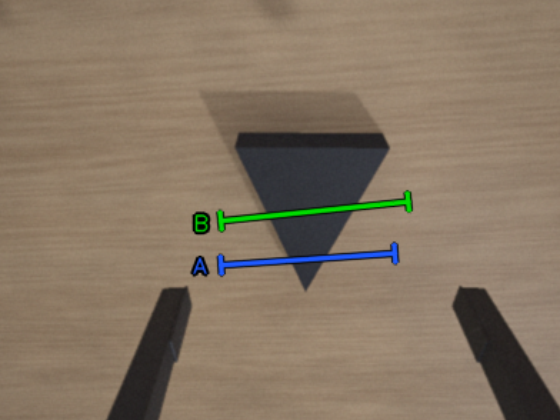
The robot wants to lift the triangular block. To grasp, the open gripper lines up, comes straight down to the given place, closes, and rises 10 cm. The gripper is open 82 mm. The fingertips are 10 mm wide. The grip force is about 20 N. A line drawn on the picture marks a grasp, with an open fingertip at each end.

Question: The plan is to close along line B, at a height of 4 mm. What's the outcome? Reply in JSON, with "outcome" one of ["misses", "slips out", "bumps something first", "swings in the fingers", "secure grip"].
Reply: {"outcome": "secure grip"}
